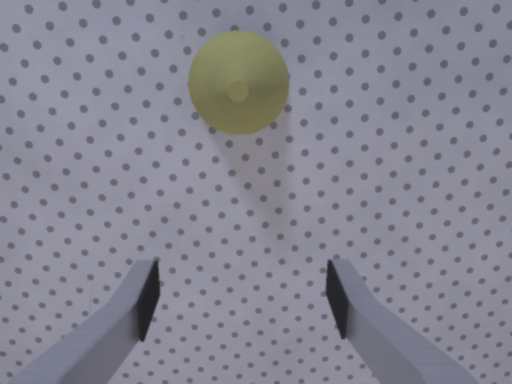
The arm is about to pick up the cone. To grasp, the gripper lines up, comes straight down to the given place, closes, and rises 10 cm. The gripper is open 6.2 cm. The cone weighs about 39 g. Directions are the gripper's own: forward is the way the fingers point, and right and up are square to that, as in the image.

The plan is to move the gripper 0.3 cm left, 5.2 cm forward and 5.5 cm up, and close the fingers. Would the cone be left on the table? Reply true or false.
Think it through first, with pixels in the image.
Open fingertips: (168, 110) and (305, 110)
Their height above the table: 4.8 cm
Way in: clear.
Between the pads: nothing. They close 0.4 cm short of it.
Answer: true
